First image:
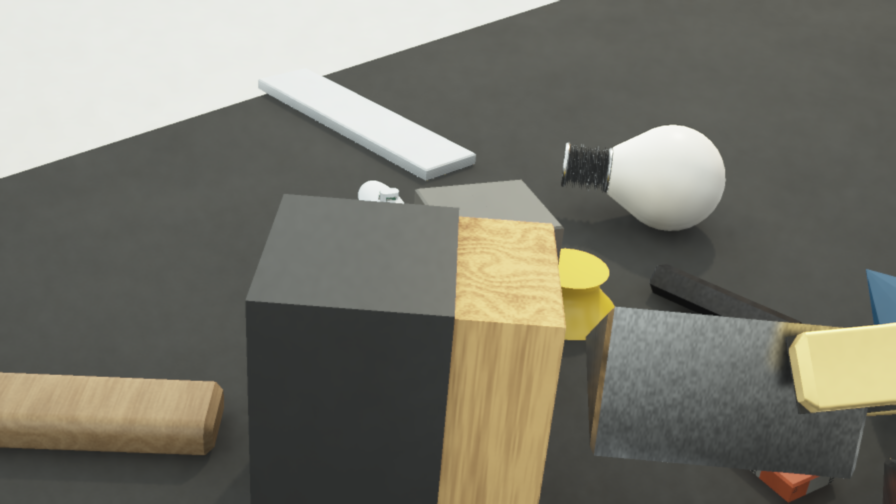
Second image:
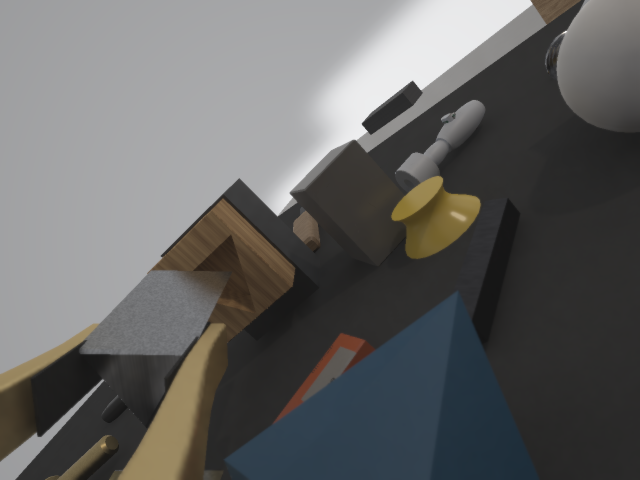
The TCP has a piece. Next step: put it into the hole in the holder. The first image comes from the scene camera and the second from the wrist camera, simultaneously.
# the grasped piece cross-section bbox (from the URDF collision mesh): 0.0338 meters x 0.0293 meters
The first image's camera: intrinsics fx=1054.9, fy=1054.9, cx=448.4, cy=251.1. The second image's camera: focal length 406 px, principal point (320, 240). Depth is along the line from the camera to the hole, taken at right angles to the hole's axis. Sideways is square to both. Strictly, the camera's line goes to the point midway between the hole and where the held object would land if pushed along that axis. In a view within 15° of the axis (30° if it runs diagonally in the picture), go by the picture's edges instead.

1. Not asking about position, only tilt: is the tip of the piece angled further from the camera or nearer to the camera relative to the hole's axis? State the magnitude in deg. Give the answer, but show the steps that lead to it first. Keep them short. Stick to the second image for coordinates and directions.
Tip at (194, 290)
50 mm back along its center line: (147, 364)
If it were straight, that would be at (147, 362)
The difference has a component of 1.9 px further from the camera
At about 2.66 px/mm, that's 1.9 / 2.66 = 0.7 mm
Its tail end leans asin(0.7 / 50) = 1° that way, so its tip points nearer to the camera
Answer: 1° nearer

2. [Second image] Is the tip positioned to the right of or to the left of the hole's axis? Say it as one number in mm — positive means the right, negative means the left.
-7.0

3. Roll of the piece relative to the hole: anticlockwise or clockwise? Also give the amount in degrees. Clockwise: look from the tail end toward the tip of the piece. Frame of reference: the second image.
44° clockwise

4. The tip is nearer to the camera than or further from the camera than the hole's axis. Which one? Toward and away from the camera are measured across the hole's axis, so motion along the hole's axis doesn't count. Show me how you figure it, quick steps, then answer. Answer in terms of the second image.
The second image: tip at (194, 290), hole at (219, 280)
The first image: tip at (594, 364), hole at (545, 364)
Let g be the gap along the axis, d the offset away from the second image's camera, and s the offset to the right in the second image
s ≈ -7.0 mm
In the second image it looks 8.7 mm out along the axis: 0.47 g + 0.88 d + 0.03 s = 8.7
In the first image it looks 10.5 mm out along the axis: 0.99 g + 0.07 d - 0.09 s = 10.5
Solving: g = 9.6 mm, d = 5.0 mm
Answer: Further
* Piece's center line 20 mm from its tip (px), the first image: (684, 373)
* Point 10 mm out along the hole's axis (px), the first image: (589, 367)
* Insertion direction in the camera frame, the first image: [-1.00, -0.08, -0.01]
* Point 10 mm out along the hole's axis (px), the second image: (214, 290)
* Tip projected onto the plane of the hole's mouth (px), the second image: (200, 281)
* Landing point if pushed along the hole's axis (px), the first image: (550, 361)
